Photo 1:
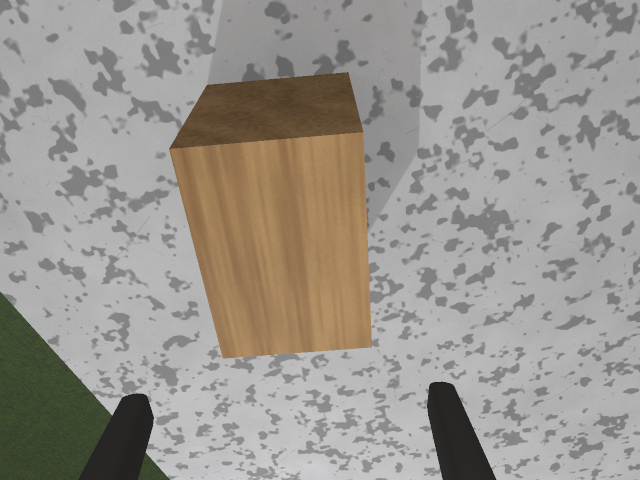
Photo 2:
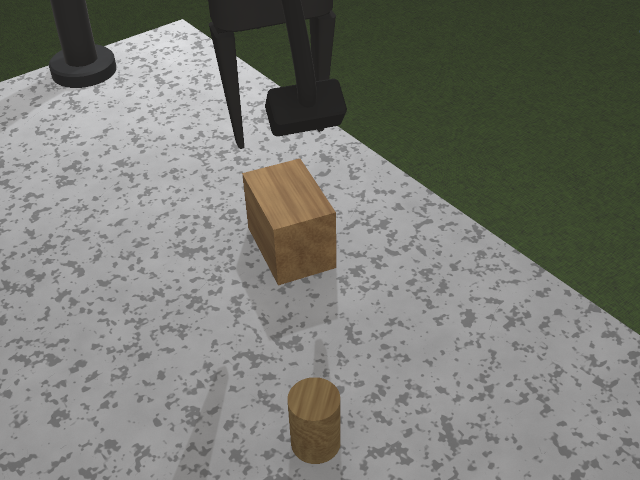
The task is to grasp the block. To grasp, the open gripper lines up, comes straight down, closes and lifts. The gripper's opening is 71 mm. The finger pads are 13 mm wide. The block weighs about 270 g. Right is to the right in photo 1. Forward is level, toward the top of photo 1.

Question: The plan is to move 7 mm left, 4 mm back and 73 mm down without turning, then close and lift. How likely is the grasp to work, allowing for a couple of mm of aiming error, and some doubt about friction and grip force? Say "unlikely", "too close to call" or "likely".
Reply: too close to call

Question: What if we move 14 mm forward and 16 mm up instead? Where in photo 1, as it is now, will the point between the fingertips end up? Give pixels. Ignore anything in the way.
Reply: (284, 417)

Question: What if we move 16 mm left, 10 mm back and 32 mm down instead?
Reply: (242, 342)

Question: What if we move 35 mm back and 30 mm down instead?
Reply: (295, 400)

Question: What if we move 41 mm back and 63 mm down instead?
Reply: (297, 345)

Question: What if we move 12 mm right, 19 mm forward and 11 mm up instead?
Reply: (339, 382)

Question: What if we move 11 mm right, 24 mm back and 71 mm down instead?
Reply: (324, 299)

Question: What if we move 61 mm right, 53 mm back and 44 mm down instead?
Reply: (456, 400)

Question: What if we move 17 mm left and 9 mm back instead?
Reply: (227, 425)
